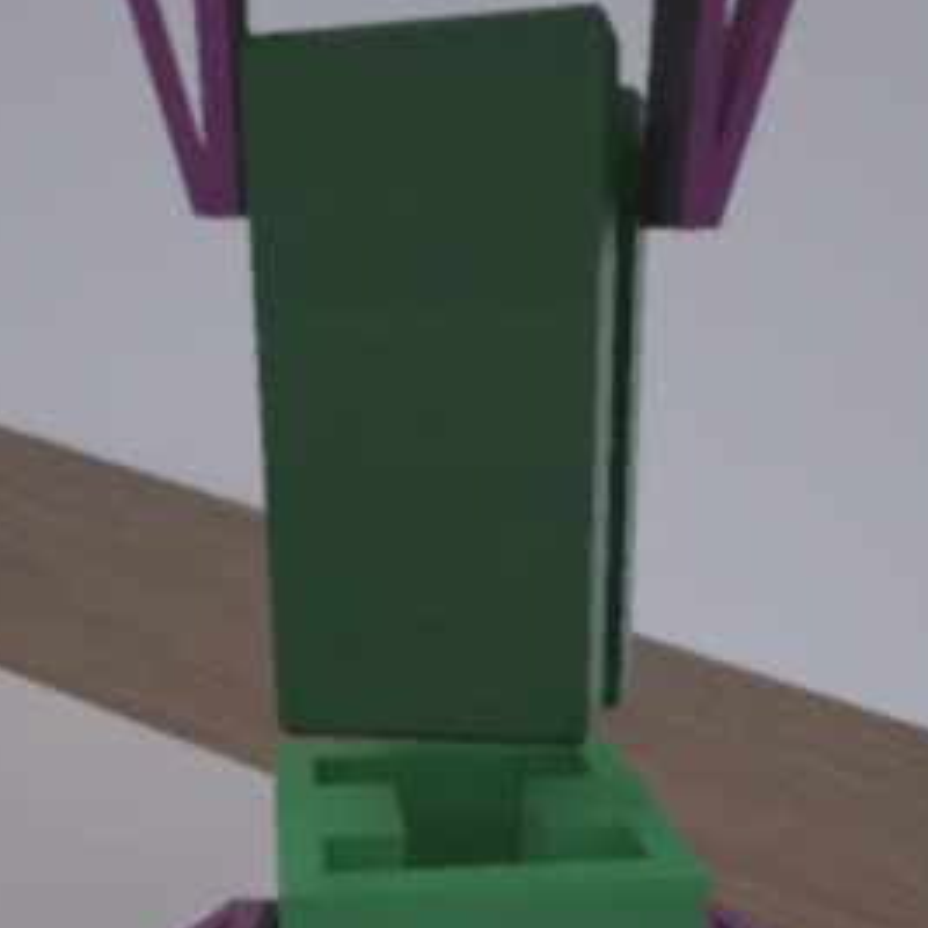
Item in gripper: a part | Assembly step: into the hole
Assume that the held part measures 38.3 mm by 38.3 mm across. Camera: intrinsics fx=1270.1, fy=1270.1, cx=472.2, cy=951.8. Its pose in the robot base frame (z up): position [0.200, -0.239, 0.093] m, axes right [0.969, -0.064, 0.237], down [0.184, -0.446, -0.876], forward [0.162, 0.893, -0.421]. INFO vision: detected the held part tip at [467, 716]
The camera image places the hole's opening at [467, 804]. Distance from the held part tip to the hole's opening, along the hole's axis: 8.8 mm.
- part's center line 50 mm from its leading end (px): [464, 297]
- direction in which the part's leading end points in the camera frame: [0.01, 0.94, 0.34]
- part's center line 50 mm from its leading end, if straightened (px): [474, 293]
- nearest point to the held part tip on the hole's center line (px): [468, 739]
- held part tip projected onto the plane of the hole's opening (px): [466, 779]
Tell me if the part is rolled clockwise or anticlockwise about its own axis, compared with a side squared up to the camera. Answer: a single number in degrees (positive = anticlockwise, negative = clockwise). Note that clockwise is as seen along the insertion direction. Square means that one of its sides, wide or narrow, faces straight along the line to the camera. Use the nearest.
-14
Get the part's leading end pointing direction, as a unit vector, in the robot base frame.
[0.23, -0.11, -0.97]
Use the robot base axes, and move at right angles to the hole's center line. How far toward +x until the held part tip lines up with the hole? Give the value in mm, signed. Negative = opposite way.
-0.3
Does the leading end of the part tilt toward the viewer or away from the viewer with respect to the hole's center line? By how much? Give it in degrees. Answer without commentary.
toward, 8°
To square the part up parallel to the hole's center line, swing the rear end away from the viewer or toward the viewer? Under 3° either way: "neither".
toward
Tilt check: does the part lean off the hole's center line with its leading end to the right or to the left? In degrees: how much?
right, 1°
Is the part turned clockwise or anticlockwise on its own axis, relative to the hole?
clockwise
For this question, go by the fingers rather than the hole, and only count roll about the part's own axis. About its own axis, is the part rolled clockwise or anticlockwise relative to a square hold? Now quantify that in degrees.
clockwise, 24°
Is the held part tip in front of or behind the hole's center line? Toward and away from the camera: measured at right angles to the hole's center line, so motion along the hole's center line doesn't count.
behind
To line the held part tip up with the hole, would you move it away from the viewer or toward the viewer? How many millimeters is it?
toward, 9.1 mm
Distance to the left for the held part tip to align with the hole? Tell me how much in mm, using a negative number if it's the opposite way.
-0.2
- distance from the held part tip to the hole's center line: 9.1 mm
